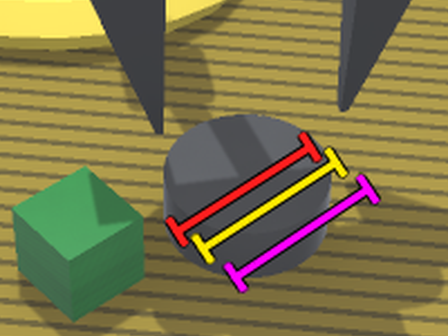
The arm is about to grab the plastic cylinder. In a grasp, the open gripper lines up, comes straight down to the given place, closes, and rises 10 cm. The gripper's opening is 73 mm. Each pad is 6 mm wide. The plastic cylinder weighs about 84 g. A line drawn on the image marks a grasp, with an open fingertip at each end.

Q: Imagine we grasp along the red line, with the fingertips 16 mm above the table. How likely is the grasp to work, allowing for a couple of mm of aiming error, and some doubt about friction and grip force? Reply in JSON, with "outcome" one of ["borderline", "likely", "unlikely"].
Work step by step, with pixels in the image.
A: Open fingertips: (177, 231) and (310, 147)
Way in: clear.
The fingers overlap it by 10 mm from their tips.
Width at the pads: 67 mm
Once gripped, the pads press on it head-on.
Weight: about 84 g
Center of mass: (246, 194), 2 mm horizontally from the middle of where it's gripped
The pads can hold that.
Answer: {"outcome": "likely"}
